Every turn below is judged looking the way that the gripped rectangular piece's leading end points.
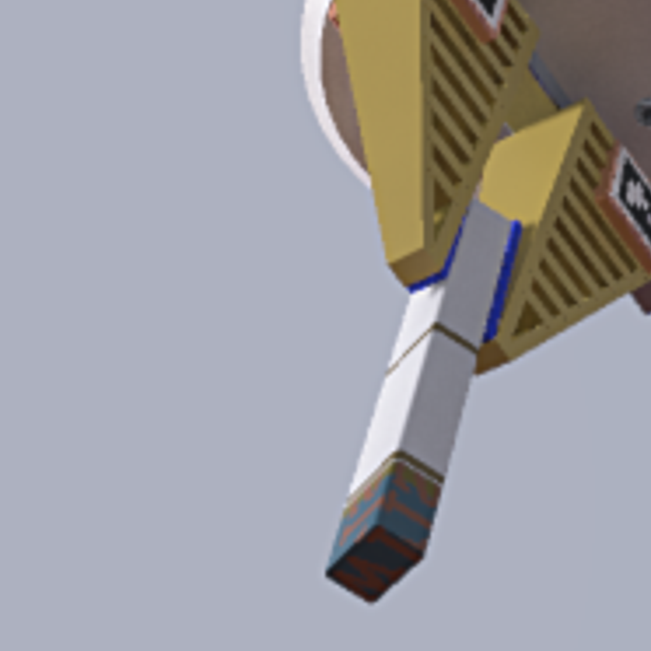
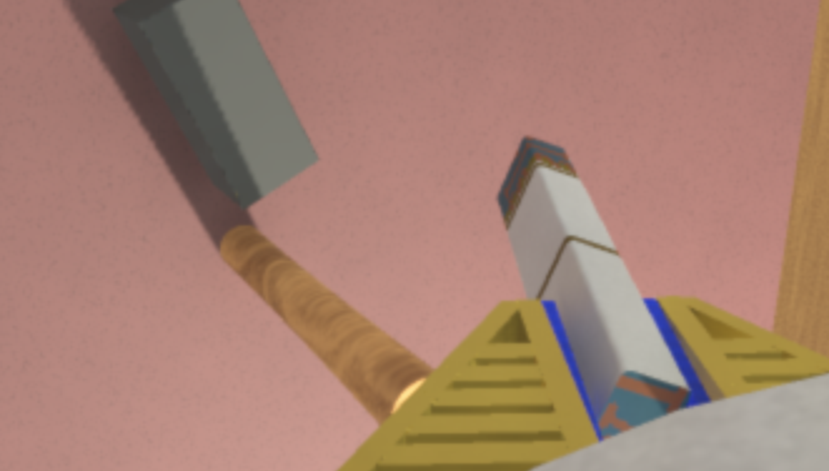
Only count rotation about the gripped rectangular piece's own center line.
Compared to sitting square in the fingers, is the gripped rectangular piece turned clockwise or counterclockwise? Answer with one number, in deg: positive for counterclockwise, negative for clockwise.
-21

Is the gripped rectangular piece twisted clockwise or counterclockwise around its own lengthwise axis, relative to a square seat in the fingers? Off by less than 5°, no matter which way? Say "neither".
clockwise

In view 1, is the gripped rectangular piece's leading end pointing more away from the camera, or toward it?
toward
